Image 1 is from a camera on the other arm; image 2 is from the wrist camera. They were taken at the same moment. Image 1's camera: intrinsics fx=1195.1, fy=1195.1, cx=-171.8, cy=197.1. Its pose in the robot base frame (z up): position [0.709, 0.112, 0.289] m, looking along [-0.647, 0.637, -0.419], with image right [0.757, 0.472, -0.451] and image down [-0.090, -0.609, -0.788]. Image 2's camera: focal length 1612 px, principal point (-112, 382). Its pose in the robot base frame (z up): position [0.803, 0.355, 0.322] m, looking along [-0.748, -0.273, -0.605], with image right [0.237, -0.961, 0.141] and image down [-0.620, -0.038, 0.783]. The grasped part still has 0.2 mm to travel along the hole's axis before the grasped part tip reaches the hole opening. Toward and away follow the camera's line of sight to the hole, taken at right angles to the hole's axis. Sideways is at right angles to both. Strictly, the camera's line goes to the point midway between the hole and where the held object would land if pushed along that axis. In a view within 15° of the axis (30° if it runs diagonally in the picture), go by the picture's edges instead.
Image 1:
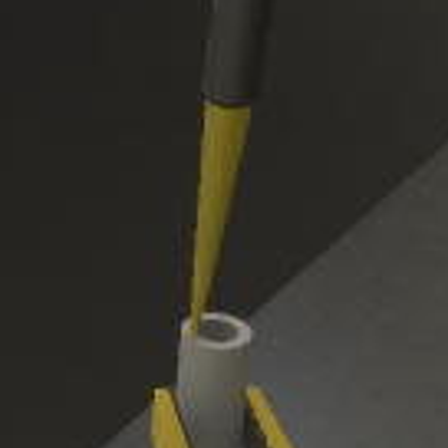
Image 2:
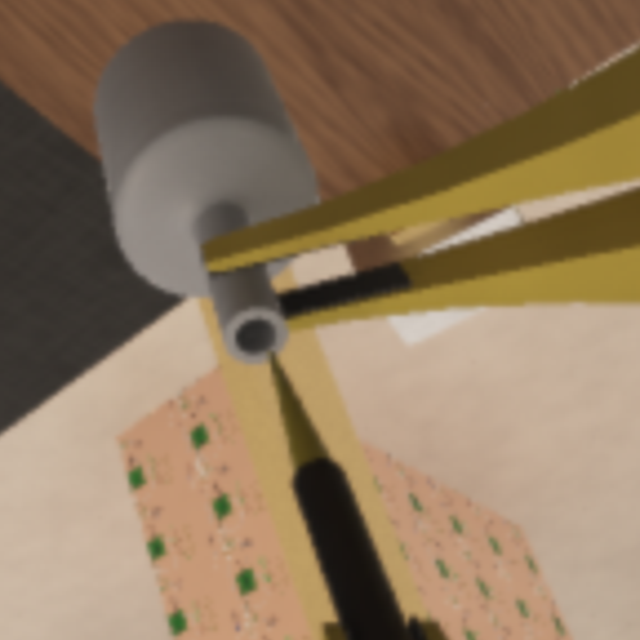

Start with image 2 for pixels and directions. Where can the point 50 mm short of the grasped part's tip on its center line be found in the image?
(339, 536)

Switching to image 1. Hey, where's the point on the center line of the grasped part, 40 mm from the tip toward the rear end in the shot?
(233, 71)

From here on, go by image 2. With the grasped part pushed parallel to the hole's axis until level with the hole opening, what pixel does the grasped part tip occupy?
(271, 353)

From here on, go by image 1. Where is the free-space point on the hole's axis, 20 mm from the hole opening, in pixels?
(226, 205)

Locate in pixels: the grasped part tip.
(193, 336)

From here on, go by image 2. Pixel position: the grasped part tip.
(271, 354)

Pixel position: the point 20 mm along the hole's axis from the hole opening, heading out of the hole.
(278, 407)

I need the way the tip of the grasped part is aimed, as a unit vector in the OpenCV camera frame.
[0.04, -0.47, 0.88]

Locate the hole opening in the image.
(256, 336)

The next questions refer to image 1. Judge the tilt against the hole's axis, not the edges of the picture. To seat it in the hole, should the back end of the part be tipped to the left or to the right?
left

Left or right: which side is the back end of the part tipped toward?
Right

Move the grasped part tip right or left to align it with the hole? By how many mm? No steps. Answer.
Right, 3.0 mm

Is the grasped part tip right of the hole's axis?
No

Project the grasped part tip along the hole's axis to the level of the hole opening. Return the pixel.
(193, 337)

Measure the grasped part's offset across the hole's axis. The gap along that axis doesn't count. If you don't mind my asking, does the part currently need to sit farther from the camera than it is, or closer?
farther

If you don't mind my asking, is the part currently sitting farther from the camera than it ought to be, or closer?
closer

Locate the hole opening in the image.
(216, 330)

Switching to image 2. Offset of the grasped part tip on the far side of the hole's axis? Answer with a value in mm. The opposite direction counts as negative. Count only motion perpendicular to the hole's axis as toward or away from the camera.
3.7
